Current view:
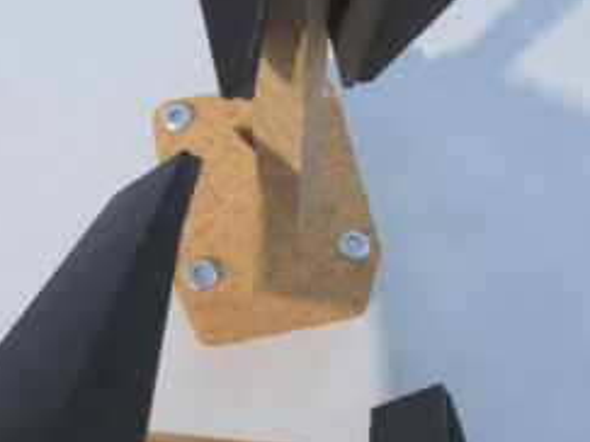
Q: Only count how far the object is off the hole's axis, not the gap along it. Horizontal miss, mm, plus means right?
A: 5 mm
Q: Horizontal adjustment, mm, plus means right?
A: -5 mm
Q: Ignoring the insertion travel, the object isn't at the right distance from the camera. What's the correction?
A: Move it farther from the camera.
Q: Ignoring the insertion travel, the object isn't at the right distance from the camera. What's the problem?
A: It's too close to the camera.
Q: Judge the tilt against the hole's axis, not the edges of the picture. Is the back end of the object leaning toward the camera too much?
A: Yes
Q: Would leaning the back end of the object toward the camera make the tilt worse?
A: Yes
